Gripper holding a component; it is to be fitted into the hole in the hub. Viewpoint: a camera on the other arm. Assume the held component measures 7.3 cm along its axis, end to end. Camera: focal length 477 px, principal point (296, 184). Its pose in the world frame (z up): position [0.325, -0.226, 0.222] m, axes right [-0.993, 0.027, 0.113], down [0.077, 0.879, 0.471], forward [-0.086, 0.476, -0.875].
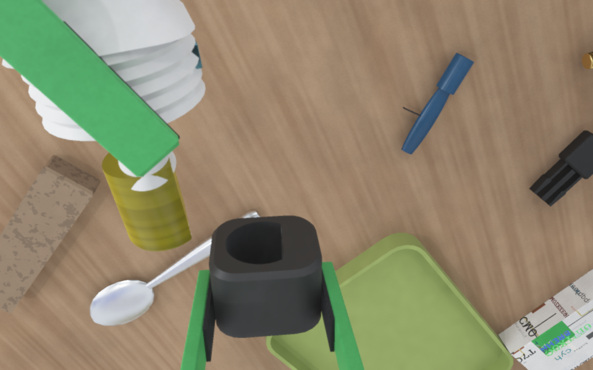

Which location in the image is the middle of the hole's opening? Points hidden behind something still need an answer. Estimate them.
(261, 241)

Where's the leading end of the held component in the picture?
(167, 227)

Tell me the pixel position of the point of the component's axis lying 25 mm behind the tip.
(141, 148)

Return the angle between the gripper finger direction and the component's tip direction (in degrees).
30°

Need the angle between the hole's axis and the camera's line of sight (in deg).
55°

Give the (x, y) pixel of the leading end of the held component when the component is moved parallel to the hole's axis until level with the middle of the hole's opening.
(171, 249)

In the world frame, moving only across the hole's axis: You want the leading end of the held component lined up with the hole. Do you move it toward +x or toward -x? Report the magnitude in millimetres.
-x, 25.1 mm

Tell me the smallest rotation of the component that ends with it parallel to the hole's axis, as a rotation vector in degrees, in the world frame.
[6, 0, -5]

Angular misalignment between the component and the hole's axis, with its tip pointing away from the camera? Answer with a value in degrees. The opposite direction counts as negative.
5

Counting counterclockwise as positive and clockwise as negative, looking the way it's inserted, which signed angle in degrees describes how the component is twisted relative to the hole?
12°

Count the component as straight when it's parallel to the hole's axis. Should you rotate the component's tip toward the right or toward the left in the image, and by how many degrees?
Toward the left, 6°

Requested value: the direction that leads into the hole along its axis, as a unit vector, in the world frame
[0.01, 1.00, -0.01]
